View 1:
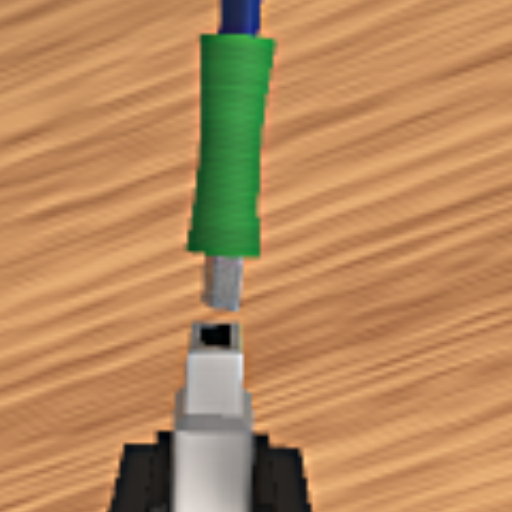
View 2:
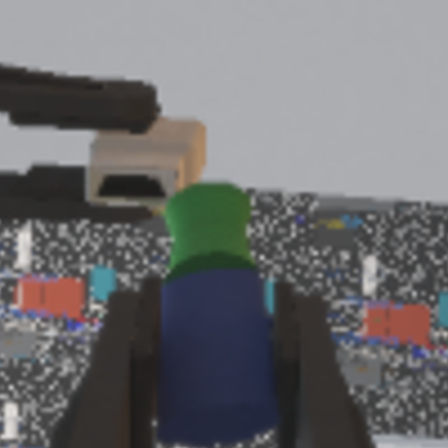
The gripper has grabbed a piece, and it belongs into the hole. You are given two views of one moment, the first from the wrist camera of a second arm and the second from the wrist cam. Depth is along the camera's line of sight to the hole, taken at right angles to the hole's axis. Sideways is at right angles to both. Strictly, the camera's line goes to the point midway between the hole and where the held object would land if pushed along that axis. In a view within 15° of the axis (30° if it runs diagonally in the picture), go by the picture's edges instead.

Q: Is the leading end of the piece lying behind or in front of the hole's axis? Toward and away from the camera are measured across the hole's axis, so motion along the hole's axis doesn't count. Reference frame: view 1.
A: Behind
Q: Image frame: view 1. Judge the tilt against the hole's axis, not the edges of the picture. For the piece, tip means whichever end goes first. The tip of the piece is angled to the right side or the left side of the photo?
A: It is angled to the left side.
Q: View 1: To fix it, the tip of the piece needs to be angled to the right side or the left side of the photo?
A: It needs to be angled to the right side.
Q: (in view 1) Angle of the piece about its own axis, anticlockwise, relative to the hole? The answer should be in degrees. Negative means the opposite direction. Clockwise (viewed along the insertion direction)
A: 9.9
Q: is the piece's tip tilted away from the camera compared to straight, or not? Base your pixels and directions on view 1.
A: no
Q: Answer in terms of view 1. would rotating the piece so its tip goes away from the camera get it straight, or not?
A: yes
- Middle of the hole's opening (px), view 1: (215, 335)
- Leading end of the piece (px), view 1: (218, 305)
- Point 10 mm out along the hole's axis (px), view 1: (217, 248)
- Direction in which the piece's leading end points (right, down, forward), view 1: [-0.08, 0.98, 0.19]
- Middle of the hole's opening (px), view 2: (132, 186)
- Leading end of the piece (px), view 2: (207, 195)
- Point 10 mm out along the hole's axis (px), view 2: (120, 208)
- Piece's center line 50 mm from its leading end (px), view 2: (215, 356)
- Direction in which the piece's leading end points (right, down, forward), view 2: [-0.06, -0.40, 0.91]
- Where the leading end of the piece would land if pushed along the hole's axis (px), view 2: (208, 193)
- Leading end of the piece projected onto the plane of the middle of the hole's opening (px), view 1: (218, 312)
